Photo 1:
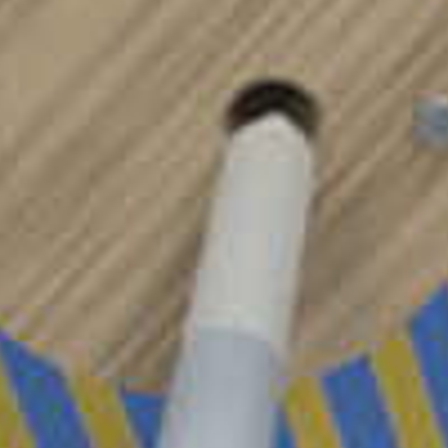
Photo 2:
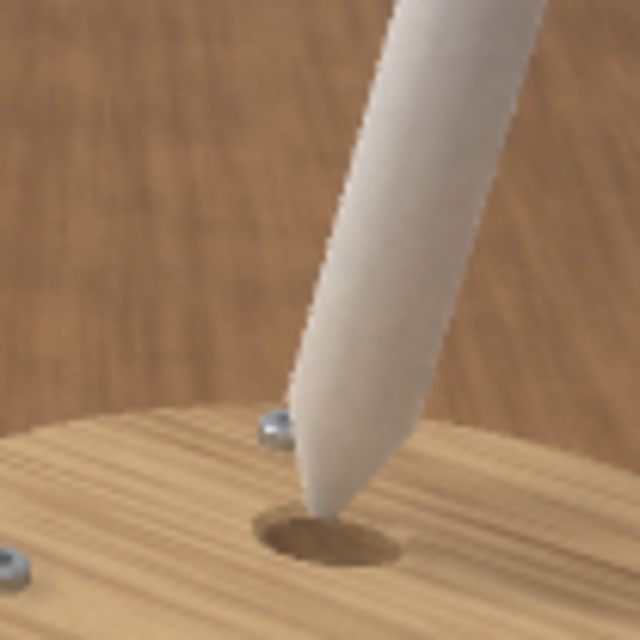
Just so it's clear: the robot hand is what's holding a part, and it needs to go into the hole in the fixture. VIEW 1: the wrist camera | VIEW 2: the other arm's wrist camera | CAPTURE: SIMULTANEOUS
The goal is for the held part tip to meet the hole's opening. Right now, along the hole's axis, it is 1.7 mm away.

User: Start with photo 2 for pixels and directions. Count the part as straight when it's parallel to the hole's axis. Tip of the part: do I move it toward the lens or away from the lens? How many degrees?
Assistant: Toward the lens, 6°

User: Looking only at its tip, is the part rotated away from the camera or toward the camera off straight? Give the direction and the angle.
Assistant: Away from the camera, 6°
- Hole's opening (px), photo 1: (273, 126)
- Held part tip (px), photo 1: (276, 123)
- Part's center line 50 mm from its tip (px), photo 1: (229, 369)
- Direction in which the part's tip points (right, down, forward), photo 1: [0.09, -0.42, 0.90]
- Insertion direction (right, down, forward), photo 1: [-0.02, -0.34, 0.94]
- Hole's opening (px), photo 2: (332, 534)
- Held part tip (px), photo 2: (322, 511)
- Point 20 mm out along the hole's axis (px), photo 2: (374, 290)
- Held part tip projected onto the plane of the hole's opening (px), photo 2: (319, 531)
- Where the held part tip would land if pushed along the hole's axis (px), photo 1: (276, 118)

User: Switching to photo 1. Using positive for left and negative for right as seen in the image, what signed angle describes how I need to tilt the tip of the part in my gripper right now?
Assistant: 7°

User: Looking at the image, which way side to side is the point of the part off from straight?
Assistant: Right
